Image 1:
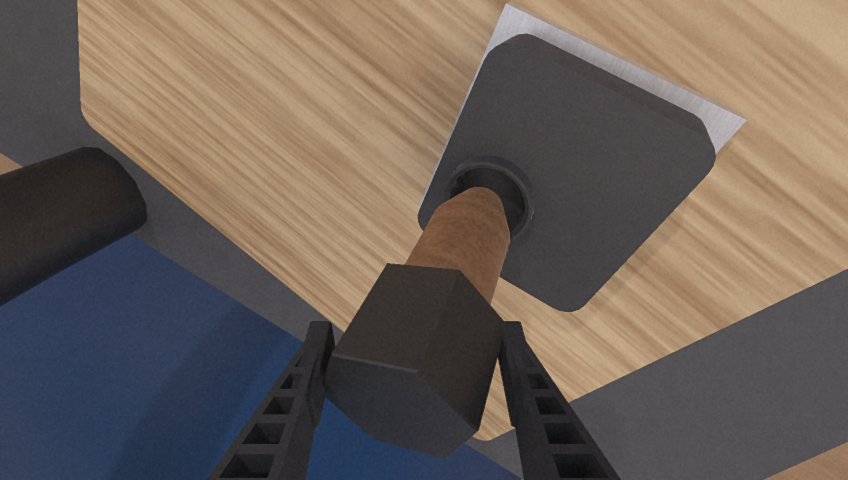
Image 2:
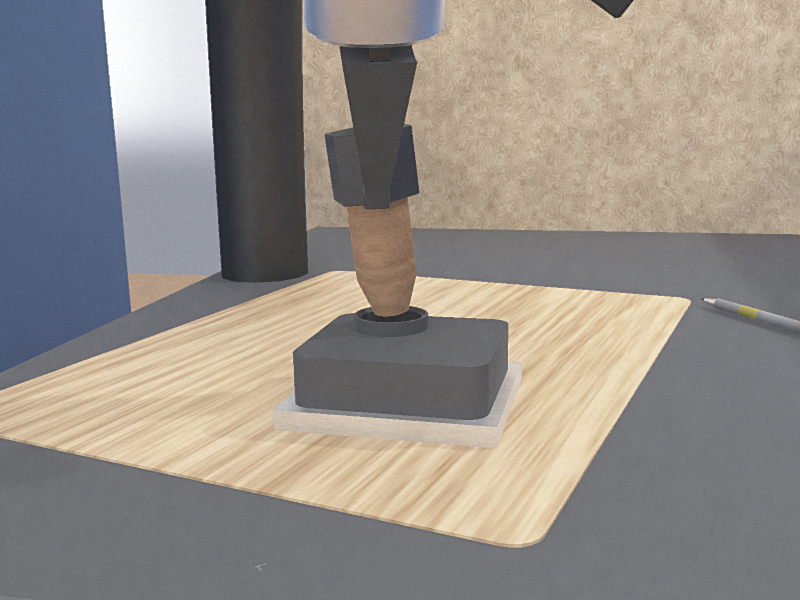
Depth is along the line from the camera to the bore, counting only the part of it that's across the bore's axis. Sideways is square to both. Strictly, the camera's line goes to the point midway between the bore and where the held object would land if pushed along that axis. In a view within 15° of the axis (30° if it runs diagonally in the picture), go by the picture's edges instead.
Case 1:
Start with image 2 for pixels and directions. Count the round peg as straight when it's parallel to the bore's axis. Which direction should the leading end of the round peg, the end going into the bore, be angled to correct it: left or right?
left
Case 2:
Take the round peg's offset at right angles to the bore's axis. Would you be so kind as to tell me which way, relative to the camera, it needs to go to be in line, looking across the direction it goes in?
Toward the camera
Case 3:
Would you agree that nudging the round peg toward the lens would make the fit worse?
No
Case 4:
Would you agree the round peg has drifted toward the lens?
No
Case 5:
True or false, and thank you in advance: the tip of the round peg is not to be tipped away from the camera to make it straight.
True
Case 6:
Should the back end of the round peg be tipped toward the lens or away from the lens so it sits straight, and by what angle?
Away from the lens, 3.9°
